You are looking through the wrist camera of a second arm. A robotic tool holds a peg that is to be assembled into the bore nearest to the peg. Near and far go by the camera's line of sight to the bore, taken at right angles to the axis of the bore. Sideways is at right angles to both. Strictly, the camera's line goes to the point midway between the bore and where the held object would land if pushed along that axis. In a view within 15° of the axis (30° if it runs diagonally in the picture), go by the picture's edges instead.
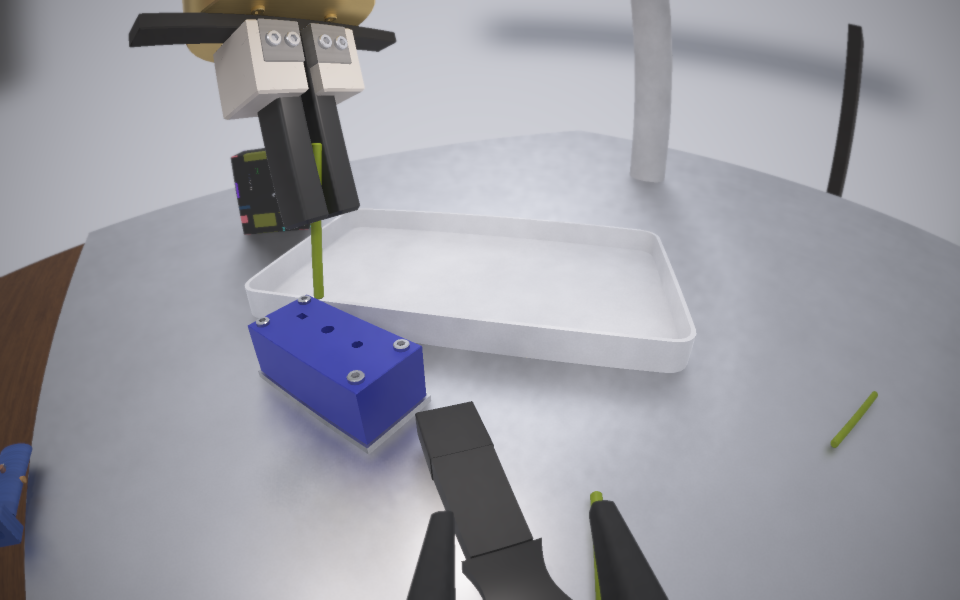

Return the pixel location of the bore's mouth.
(327, 329)
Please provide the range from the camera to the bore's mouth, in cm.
18.5 cm
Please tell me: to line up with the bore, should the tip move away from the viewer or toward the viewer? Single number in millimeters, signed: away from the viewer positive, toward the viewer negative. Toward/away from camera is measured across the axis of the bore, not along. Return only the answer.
-1
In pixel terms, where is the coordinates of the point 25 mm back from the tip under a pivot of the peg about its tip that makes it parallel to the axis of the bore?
(308, 239)
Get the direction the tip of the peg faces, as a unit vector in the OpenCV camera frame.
[-0.07, 0.93, 0.36]
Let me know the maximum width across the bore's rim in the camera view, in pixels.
14
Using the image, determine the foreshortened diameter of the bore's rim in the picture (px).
7
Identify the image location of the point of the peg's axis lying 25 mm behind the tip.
(316, 236)
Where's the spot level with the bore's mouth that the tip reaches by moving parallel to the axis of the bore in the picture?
(325, 328)
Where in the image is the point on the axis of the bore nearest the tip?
(321, 298)
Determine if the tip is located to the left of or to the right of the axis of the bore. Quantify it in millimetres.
1 mm left
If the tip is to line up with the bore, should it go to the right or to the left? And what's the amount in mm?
1 mm right
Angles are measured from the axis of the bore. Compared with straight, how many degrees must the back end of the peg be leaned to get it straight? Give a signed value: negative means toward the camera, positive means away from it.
-5.5°
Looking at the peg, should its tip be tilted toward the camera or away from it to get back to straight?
away
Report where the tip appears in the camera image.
(319, 298)
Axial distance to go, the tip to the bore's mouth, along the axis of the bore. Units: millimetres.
14 mm
